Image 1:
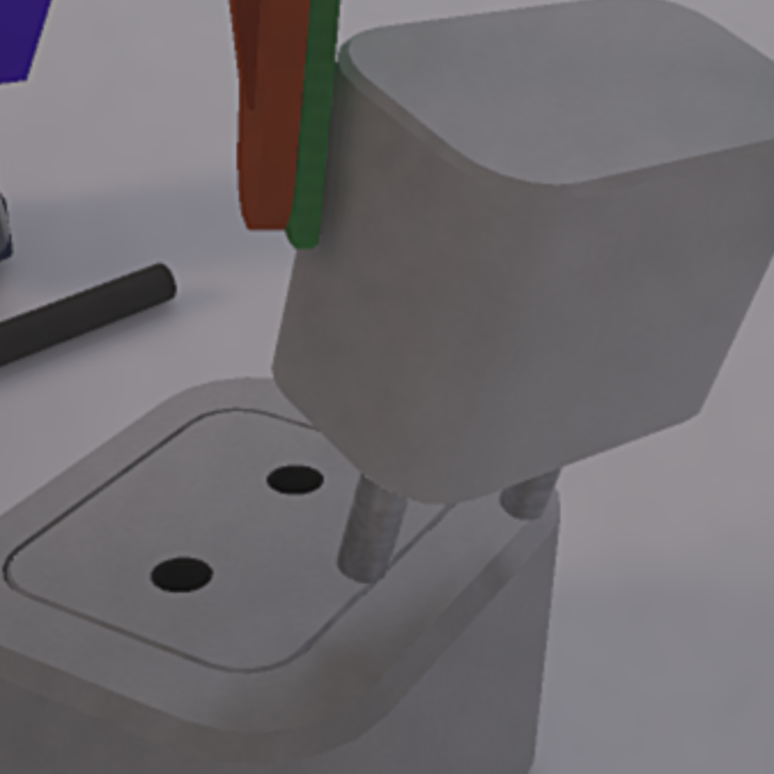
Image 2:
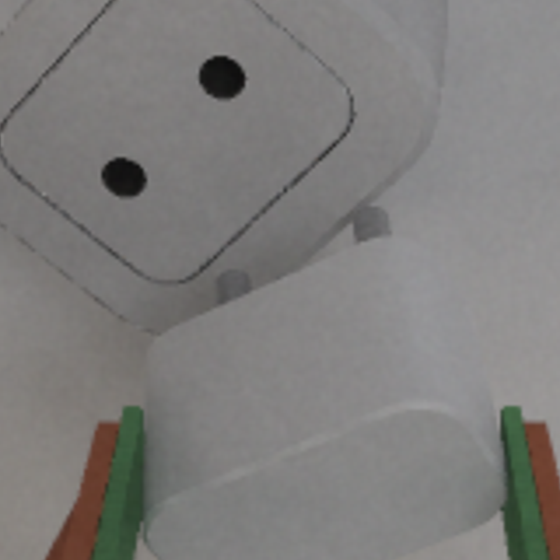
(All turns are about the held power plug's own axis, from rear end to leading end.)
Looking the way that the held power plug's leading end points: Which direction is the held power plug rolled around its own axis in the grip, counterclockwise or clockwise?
counterclockwise
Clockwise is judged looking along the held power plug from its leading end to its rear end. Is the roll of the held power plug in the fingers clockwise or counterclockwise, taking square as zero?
clockwise
